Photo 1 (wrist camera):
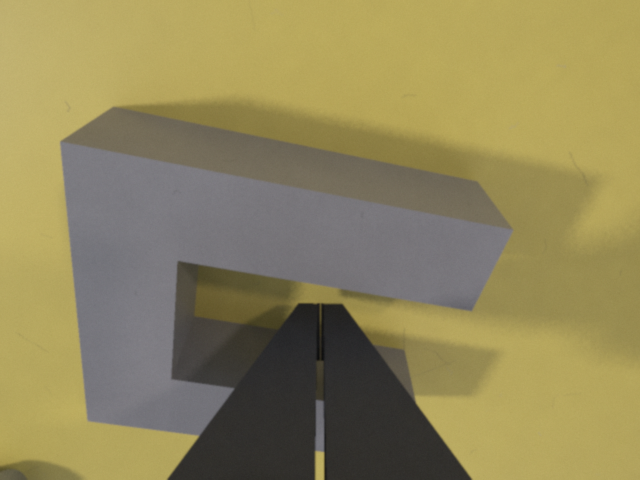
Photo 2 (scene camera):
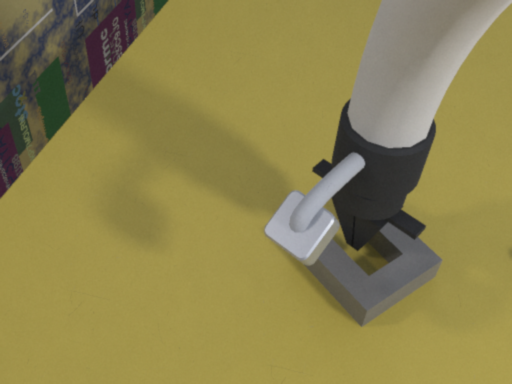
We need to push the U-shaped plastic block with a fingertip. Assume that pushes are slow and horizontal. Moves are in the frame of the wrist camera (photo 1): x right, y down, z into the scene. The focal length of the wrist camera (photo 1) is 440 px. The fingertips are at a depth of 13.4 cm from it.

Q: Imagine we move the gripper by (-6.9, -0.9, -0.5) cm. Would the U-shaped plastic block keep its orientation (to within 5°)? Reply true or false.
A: true
